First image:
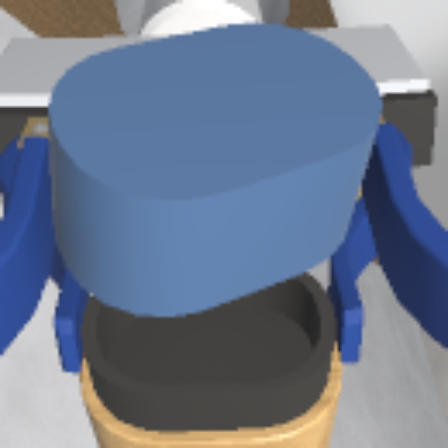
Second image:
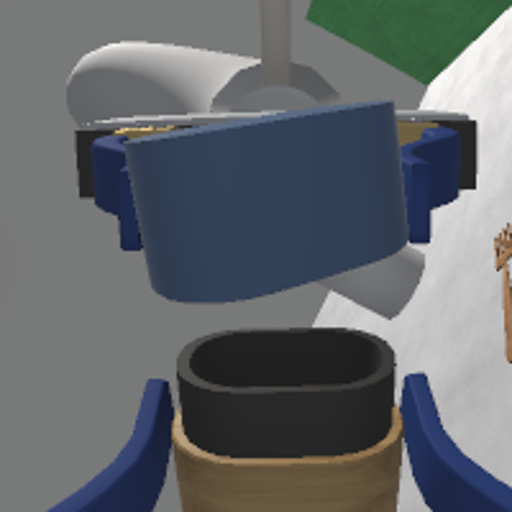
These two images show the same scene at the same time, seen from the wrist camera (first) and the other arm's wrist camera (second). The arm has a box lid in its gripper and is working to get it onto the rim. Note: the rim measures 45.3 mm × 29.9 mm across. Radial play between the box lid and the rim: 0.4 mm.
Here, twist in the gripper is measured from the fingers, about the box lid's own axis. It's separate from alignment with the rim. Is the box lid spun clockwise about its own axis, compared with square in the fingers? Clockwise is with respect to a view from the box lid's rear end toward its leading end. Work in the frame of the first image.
no

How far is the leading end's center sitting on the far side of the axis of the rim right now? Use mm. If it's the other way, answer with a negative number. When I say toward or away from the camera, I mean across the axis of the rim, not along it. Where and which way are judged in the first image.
5.5

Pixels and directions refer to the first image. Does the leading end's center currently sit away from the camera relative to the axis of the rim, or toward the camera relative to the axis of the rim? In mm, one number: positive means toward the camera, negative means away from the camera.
-5.5

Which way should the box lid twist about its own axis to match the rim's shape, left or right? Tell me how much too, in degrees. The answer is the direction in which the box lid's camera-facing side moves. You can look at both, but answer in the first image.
26° left

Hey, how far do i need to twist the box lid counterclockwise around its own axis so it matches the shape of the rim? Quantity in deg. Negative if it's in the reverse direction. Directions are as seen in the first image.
-26

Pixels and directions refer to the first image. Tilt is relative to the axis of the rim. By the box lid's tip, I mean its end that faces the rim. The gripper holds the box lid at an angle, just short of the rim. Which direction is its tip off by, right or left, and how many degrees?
Left, 7 degrees

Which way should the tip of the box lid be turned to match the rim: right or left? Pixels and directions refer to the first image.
Right

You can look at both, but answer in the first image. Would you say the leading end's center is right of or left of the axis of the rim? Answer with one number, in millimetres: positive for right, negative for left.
0.4
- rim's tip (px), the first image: (208, 323)
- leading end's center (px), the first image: (205, 218)
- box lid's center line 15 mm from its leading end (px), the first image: (214, 153)
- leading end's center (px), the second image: (281, 257)
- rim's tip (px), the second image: (285, 356)
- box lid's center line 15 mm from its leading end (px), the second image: (270, 178)
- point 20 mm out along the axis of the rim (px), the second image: (283, 264)
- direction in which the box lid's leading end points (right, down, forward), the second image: [0.14, 0.97, 0.19]
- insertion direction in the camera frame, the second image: [0.02, 0.98, 0.19]
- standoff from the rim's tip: 23.0 mm
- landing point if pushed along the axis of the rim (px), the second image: (284, 368)
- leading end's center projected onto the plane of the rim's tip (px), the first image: (209, 299)
